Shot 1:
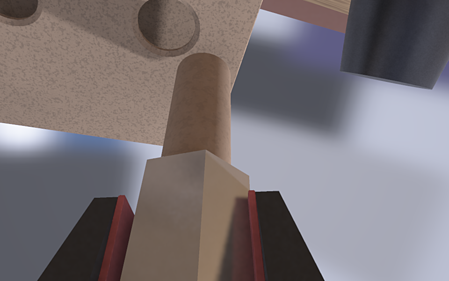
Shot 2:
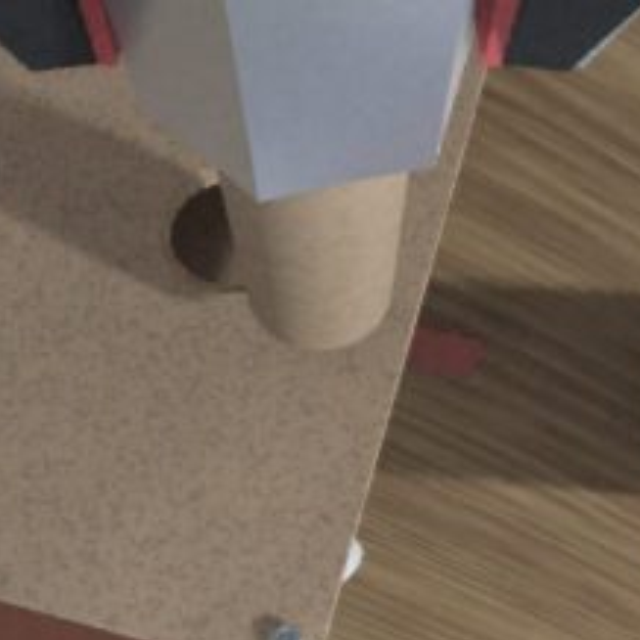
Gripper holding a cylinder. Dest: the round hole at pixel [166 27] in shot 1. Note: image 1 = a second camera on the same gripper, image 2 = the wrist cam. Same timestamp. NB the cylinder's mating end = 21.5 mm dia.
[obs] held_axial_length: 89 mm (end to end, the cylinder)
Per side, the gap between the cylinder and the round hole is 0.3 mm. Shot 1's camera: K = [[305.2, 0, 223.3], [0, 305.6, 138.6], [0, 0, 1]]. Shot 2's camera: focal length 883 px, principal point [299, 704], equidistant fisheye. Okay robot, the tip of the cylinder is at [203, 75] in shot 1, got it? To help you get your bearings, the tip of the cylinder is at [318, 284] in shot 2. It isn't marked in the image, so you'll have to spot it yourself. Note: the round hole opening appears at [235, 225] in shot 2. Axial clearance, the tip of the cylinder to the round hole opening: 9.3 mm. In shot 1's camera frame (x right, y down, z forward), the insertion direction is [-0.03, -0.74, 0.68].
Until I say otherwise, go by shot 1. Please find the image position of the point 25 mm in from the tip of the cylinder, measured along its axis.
[199, 120]
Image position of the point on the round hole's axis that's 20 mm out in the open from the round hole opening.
[160, 56]
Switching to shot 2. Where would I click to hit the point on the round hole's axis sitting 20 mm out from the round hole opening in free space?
[226, 157]
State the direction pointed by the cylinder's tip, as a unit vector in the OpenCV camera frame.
[0.04, -0.03, 1.00]
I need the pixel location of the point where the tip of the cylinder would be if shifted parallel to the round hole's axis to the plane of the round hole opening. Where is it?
[317, 310]
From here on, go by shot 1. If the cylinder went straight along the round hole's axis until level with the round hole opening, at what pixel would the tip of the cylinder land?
[204, 62]
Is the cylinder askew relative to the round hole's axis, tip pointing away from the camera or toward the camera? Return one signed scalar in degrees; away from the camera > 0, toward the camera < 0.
-2
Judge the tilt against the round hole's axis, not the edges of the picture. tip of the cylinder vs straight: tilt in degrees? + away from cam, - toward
-2°
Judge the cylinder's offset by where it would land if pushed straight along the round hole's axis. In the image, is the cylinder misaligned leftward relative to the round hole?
No
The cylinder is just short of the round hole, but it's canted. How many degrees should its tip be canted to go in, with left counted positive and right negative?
+2°
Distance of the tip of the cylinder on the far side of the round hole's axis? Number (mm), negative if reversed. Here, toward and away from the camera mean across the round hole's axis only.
+13.2
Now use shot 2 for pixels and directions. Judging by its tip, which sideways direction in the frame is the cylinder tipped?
Right
